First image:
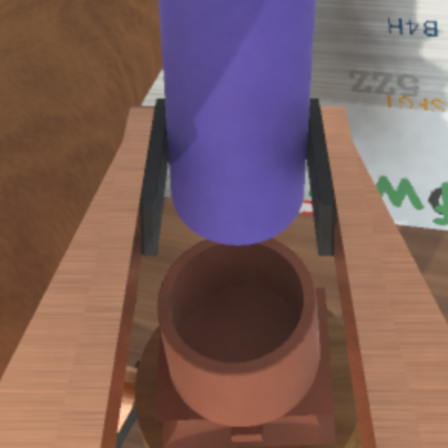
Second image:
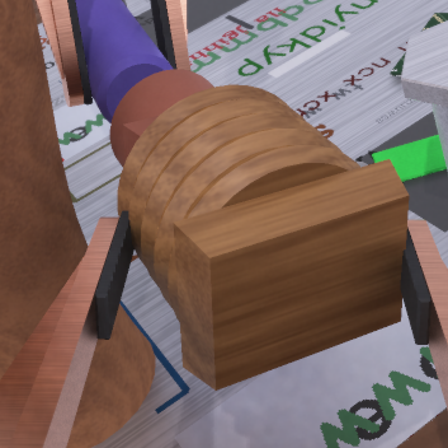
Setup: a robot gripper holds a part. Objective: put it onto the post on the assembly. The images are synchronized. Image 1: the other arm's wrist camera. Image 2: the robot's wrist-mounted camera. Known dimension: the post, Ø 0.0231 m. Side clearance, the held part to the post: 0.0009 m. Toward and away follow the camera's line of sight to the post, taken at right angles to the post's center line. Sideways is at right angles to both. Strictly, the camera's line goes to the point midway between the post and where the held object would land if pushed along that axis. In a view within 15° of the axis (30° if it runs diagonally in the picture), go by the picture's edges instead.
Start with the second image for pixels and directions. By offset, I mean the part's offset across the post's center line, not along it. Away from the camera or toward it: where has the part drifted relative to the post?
Toward it
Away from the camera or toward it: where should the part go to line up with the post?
Away from it
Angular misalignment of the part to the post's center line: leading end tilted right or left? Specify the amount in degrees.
left, 4°
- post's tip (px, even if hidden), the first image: (237, 194)
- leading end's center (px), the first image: (236, 299)
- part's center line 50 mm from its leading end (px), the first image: (255, 433)
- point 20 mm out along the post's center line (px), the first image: (237, 260)
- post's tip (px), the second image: (140, 95)
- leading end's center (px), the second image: (166, 124)
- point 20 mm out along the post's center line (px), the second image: (162, 129)
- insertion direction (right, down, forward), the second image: [-0.34, -0.40, 0.85]
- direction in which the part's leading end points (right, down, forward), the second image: [-0.42, -0.37, 0.83]
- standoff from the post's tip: 25.4 mm
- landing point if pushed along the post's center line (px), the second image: (138, 81)
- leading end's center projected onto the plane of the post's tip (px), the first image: (236, 216)
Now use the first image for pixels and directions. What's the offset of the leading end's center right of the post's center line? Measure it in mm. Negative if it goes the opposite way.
-0.3
